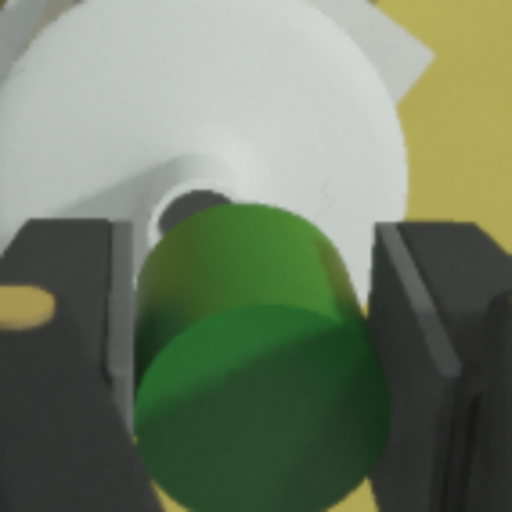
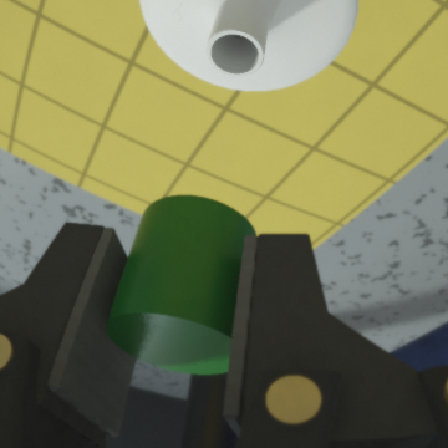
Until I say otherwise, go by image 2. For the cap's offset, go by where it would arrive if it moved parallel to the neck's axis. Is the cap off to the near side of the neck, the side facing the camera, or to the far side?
far
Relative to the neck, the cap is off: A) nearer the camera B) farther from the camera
B
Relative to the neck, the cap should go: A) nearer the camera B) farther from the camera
A
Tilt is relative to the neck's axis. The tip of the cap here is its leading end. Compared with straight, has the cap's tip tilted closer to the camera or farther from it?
Farther from the camera.
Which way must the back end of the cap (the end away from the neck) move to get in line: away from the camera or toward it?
Away from the camera
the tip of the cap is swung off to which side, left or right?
right
